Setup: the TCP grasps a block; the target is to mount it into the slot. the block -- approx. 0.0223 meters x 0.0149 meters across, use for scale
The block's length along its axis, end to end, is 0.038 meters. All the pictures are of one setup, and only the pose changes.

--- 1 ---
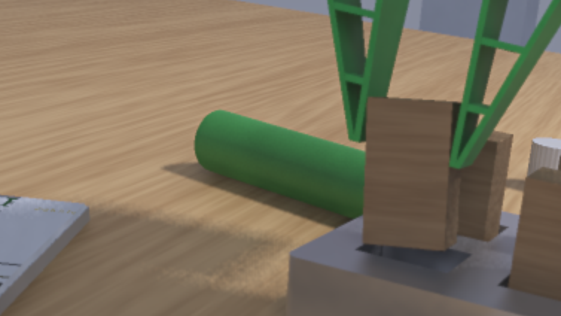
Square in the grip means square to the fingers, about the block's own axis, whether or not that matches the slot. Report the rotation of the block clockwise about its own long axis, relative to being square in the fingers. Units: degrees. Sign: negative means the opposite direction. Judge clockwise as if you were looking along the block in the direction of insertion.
+1
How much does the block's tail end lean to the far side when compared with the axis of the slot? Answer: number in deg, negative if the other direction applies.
+9
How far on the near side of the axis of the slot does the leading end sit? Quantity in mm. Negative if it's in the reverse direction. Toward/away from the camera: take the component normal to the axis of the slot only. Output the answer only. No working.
+1
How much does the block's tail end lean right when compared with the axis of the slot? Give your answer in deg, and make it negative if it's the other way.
-4
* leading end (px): [410, 243]
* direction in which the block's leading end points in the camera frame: [-0.06, 0.97, 0.25]

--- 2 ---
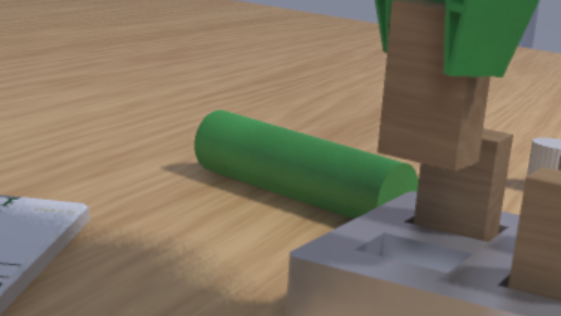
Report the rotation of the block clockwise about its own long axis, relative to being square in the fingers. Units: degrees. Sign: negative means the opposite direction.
-30
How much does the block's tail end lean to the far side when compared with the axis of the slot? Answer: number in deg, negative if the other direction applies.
0
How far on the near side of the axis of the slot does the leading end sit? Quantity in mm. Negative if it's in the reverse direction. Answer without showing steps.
+1
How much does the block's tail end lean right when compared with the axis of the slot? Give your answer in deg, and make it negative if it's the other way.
0
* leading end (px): [428, 157]
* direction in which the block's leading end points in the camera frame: [-0.13, 0.91, 0.39]

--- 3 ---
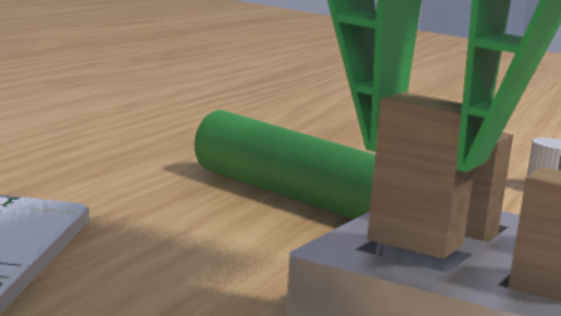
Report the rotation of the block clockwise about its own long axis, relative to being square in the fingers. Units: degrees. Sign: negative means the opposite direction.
0
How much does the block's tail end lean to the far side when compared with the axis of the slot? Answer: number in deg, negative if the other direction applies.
0
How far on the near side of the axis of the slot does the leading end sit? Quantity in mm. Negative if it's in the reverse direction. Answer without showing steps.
0
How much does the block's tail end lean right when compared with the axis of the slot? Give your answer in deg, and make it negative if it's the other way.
0
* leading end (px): [415, 242]
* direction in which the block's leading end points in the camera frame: [-0.13, 0.91, 0.39]

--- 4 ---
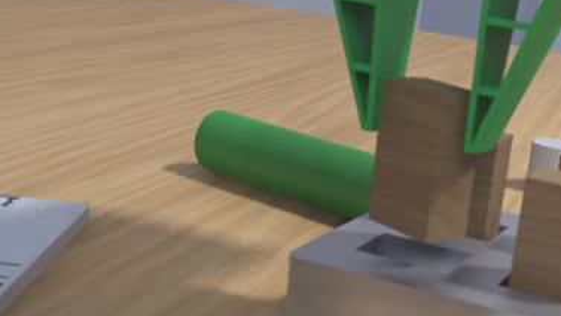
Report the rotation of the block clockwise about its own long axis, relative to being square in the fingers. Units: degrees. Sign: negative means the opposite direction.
+23
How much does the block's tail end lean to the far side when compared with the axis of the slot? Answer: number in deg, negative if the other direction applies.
0
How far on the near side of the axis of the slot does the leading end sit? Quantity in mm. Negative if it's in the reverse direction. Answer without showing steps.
0
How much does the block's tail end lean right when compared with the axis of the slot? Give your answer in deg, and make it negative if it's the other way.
0
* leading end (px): [416, 227]
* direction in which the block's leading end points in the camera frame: [-0.13, 0.91, 0.39]

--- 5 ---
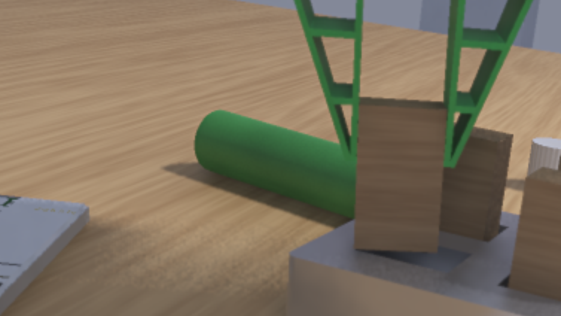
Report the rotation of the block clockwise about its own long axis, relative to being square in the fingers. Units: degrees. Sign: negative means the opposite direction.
0
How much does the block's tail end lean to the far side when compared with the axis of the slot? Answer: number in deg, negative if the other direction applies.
+2
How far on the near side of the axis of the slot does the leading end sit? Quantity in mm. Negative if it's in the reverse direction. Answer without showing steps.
-2
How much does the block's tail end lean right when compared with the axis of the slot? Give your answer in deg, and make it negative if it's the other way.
-3
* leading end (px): [394, 243]
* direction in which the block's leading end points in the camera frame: [-0.07, 0.93, 0.36]

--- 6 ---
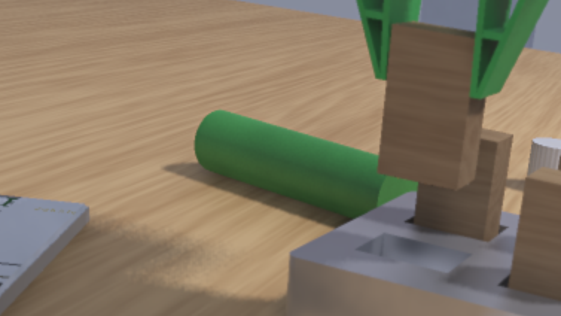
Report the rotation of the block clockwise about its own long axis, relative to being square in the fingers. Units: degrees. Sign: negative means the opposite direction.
-2
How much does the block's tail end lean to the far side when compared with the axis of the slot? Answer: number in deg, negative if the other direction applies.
0
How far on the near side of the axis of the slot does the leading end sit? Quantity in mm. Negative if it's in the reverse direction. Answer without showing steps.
-2
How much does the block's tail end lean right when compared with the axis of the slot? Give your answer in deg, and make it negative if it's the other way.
0
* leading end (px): [426, 176]
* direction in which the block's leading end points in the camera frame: [-0.13, 0.91, 0.39]
